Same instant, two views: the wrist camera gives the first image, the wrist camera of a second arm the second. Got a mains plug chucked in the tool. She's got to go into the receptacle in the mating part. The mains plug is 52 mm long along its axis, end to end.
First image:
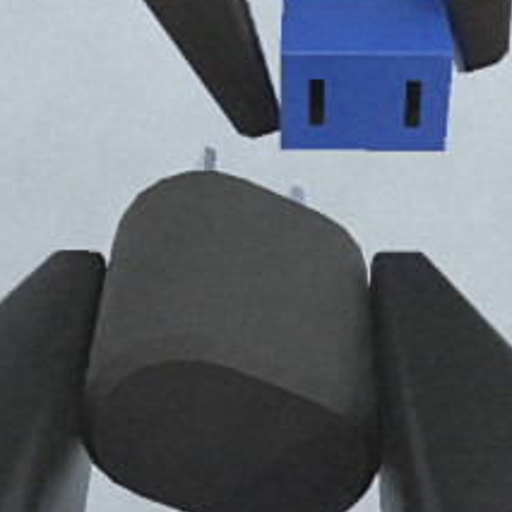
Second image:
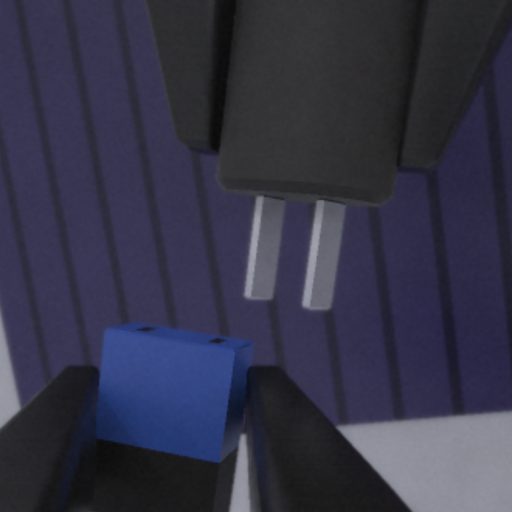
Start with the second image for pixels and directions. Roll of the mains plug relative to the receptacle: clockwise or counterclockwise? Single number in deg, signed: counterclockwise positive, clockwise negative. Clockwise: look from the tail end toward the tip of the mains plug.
-27
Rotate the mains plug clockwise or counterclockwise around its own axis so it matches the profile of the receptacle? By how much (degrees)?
27 degrees counterclockwise
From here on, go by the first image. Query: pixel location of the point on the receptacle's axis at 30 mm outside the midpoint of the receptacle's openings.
(373, 225)
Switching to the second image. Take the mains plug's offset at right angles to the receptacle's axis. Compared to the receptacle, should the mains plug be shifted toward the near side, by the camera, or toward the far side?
Toward the near side, 4.7 mm.
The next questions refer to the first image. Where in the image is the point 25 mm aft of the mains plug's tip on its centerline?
(239, 295)
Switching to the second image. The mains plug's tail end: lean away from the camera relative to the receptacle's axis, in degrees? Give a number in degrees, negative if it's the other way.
0
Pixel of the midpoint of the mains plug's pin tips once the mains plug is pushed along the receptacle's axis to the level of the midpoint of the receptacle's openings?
(280, 344)
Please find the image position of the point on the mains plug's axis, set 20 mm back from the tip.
(302, 185)
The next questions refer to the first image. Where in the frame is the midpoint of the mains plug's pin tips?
(244, 185)
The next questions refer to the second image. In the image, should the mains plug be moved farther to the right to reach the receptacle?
No
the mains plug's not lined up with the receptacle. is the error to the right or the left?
to the right
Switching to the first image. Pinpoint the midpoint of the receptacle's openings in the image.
(364, 103)
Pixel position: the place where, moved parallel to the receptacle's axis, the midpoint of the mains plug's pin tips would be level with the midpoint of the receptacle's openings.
(247, 158)
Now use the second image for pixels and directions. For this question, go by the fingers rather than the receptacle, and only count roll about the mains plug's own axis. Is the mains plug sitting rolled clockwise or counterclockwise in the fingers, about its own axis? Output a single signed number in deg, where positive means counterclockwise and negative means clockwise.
-27
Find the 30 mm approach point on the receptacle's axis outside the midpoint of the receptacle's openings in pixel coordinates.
(204, 152)
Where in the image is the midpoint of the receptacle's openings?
(182, 334)
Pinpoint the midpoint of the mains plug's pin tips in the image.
(286, 303)
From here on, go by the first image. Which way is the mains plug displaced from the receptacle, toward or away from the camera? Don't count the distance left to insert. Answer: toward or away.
away
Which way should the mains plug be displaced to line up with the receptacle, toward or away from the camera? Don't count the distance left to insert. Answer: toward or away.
toward
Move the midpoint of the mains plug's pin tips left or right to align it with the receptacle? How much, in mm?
15.8 mm right
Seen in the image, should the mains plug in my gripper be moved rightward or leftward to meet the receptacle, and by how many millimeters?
Rightward, 15.8 mm
